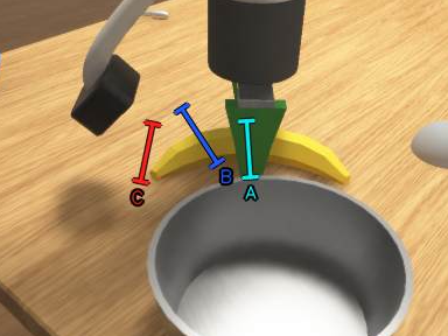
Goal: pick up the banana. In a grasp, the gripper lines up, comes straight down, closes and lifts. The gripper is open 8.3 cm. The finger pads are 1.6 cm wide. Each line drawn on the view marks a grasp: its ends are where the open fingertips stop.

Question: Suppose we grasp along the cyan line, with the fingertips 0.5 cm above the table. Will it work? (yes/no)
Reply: yes
